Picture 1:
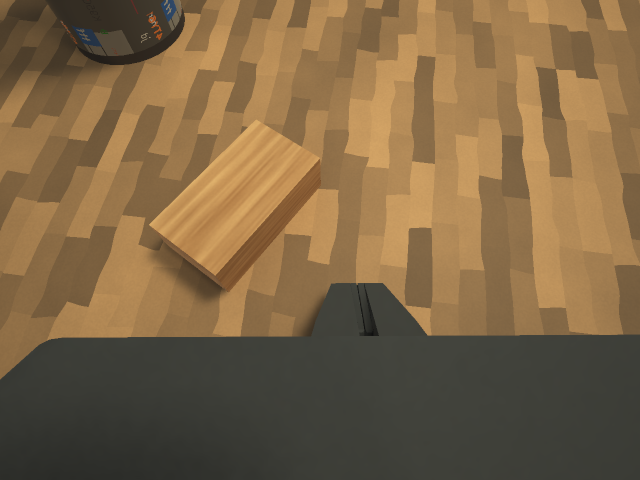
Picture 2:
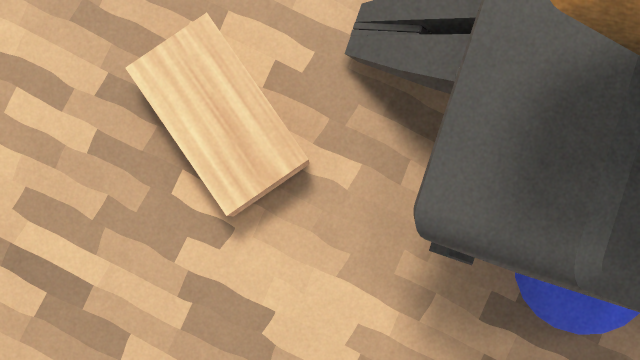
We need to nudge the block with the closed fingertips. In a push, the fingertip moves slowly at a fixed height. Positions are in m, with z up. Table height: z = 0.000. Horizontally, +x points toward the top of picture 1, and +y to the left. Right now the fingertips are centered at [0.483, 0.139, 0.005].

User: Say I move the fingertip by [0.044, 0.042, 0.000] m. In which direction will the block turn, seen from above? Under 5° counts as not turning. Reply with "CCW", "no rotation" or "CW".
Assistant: CCW

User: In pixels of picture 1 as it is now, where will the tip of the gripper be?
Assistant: [239, 177]
